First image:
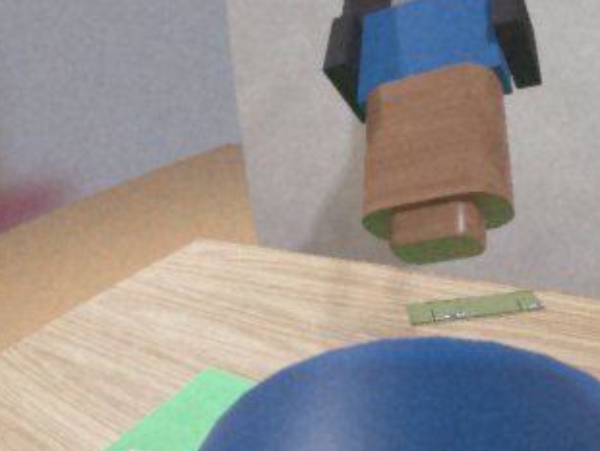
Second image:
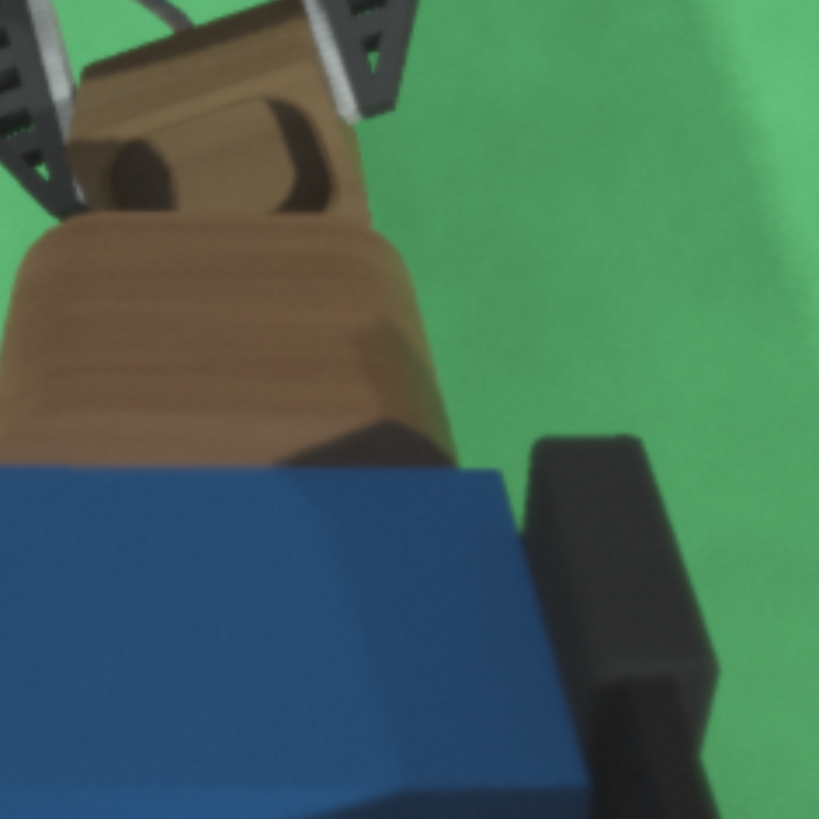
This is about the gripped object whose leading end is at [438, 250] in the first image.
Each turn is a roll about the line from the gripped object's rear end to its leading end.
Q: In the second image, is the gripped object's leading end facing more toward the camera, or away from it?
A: away
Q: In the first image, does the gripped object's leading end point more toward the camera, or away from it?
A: toward
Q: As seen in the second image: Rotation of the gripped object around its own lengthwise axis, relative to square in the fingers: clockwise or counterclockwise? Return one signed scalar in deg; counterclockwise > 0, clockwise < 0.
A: -2
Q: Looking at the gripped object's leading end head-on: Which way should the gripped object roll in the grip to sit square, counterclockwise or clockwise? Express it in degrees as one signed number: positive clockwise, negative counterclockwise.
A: +2
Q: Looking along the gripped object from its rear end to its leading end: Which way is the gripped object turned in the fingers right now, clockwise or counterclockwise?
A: clockwise
